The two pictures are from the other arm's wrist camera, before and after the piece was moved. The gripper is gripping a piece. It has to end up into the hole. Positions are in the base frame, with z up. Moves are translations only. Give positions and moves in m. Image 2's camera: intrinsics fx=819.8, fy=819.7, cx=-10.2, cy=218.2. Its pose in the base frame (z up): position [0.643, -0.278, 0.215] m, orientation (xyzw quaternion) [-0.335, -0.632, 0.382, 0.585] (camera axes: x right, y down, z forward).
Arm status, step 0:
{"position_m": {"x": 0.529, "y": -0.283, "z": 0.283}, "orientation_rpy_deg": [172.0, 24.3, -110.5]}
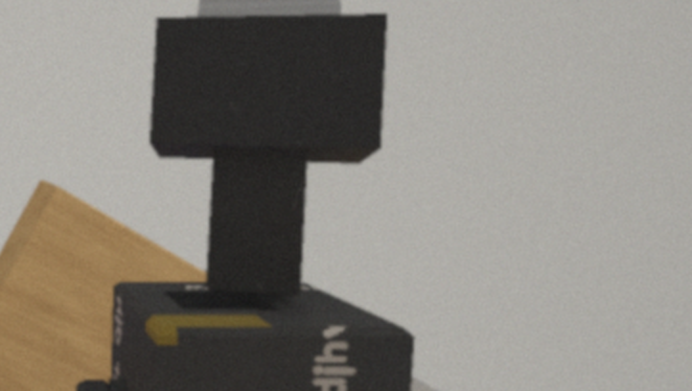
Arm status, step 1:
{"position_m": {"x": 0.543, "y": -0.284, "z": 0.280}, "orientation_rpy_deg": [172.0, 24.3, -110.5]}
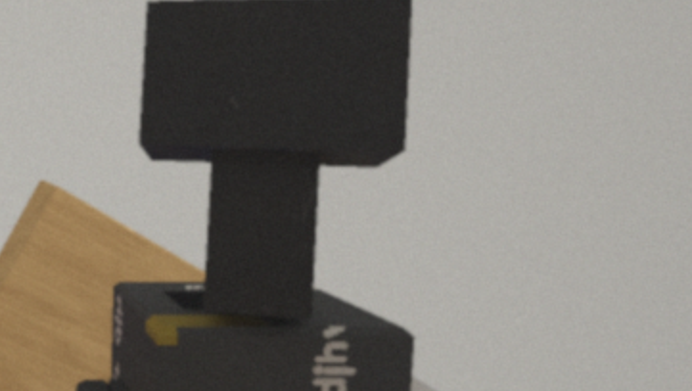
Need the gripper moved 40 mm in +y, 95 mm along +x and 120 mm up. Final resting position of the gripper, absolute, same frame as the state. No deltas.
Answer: {"x": 0.638, "y": -0.244, "z": 0.400}
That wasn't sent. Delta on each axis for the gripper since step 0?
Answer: {"x": 0.014, "y": -0.001, "z": -0.003}
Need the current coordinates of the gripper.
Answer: {"x": 0.543, "y": -0.284, "z": 0.280}
